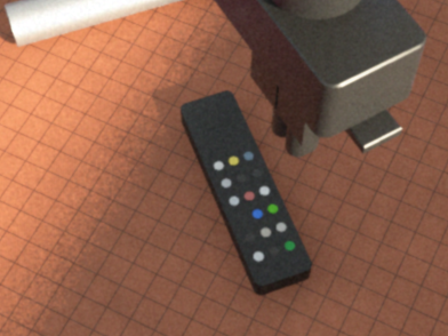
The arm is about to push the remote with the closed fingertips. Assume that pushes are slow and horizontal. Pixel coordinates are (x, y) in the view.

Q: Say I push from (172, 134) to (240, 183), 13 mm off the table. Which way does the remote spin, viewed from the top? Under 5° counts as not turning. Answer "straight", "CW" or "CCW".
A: CW
